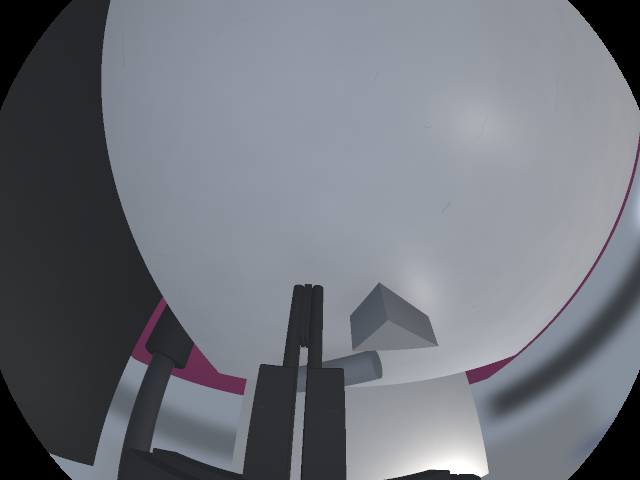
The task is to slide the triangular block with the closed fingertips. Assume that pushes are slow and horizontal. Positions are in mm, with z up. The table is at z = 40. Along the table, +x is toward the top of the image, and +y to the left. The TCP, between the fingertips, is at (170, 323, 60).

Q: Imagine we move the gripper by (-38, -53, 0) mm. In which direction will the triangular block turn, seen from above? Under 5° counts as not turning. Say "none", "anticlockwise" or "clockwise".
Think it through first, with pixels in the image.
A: The push goes from (308, 290) to (372, 319).
In the image, it goes mostly right.
The center of mass is at (392, 323).
The push's line passes through the center of mass.
Pushing right, through the center of mass, slides it with almost no turn.
Answer: none
